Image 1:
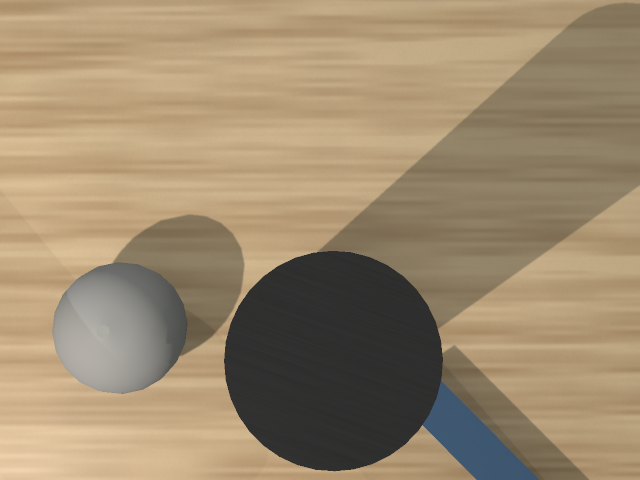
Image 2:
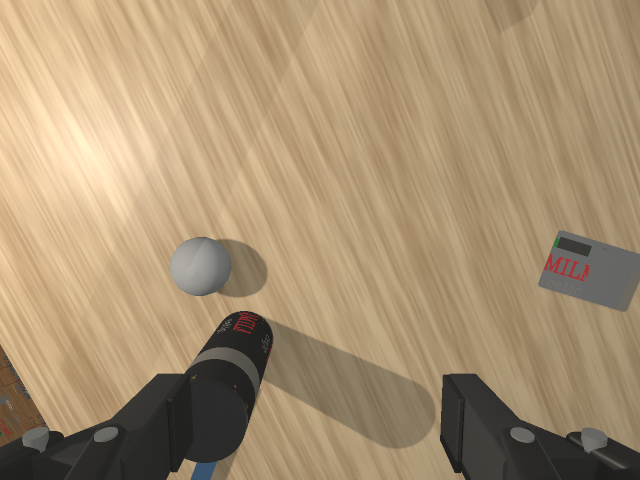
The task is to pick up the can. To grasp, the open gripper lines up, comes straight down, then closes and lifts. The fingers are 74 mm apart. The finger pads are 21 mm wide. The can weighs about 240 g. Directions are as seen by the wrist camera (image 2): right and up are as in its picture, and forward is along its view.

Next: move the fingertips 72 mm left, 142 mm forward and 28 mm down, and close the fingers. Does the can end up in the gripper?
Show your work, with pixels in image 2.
Open fingertips: (151, 359) and (265, 359)
Their height above the table: 112 mm
Way in: clear.
The fingers overlap it by 22 mm from their tips.
They meet a corner or a slope.
That's too steep for friction to hold.
Answer: No

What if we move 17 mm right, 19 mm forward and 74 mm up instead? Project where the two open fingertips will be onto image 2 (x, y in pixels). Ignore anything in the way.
(260, 171) and (475, 170)

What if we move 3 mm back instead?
(188, 411) and (444, 412)
